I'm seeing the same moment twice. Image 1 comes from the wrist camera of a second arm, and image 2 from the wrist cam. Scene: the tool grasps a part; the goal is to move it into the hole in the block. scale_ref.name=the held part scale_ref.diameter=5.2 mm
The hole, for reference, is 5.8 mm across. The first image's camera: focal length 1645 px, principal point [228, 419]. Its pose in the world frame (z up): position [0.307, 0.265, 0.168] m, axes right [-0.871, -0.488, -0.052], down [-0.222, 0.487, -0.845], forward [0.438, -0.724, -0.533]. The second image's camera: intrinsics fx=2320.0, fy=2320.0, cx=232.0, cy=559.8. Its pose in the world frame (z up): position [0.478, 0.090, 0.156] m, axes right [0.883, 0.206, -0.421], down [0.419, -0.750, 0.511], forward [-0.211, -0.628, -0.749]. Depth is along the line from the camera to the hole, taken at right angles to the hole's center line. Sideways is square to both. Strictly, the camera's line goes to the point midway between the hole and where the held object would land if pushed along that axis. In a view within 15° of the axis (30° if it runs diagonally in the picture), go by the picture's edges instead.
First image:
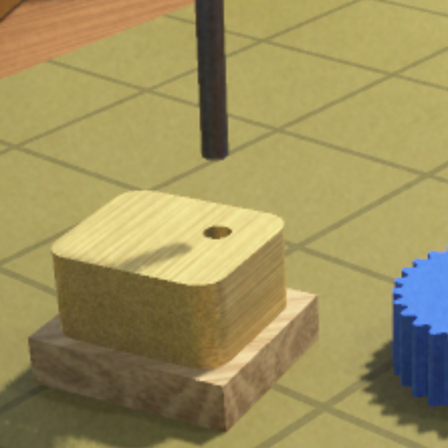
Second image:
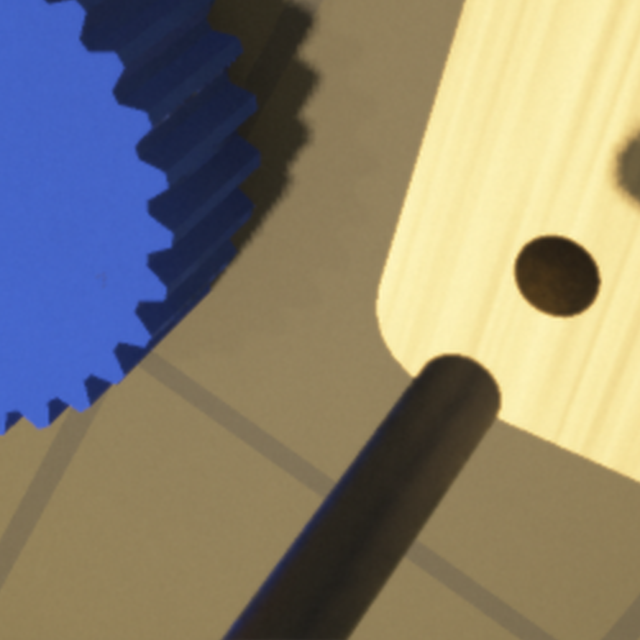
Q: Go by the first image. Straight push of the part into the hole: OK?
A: No. Tilt the part's rear end 3 degrees closer to the camera, pivoting on its tip. Then guide it straight in.
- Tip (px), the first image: [215, 157]
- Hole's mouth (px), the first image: [217, 232]
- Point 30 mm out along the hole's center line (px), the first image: [208, 85]
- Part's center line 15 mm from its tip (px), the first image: [212, 80]
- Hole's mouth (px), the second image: [556, 276]
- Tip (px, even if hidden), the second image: [462, 387]
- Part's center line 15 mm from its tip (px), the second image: [363, 528]
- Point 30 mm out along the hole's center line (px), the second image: [379, 512]
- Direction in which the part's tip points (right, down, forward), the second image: [0.42, -0.56, 0.72]
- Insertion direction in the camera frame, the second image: [0.42, -0.51, 0.75]
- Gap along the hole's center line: 15.7 mm
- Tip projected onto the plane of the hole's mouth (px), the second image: [549, 274]
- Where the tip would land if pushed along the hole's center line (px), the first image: [219, 232]

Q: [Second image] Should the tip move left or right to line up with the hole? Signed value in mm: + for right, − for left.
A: +0.5
